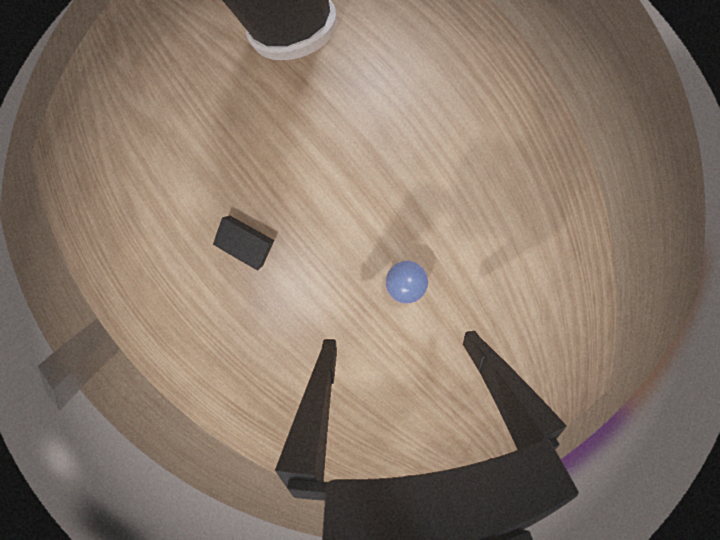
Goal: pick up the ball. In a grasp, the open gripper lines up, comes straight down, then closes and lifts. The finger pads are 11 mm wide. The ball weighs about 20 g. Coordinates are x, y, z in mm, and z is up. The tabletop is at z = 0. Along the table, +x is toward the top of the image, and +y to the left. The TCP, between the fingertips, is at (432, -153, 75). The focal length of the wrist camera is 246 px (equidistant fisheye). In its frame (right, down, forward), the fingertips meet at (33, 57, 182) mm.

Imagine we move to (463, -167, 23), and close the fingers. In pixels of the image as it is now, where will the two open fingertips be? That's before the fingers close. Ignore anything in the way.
(354, 282) and (461, 279)

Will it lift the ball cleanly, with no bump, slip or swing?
Yes.
